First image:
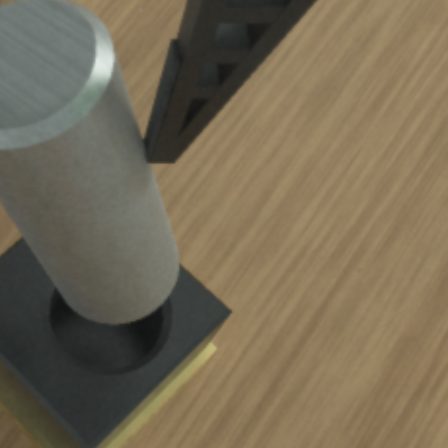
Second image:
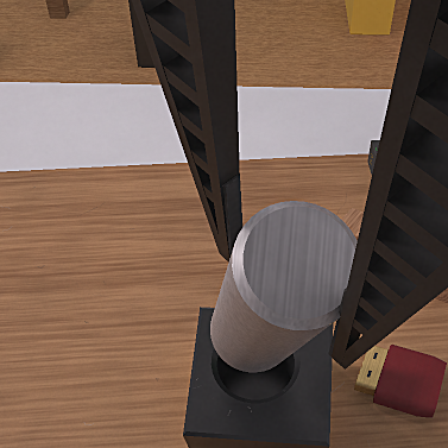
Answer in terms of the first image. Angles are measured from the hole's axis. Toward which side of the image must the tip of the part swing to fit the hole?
Left
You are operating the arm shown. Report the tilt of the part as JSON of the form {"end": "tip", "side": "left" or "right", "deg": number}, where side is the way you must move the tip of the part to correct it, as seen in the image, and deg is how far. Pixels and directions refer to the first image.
{"end": "tip", "side": "left", "deg": 17}
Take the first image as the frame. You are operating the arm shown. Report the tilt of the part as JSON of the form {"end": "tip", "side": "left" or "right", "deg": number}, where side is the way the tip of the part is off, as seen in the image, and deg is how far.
{"end": "tip", "side": "right", "deg": 17}
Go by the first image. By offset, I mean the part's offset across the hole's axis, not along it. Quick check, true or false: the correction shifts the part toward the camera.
True
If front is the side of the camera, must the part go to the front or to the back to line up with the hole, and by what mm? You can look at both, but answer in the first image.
To the front, 1.0 mm.
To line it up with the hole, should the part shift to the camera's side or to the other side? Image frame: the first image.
the camera's side
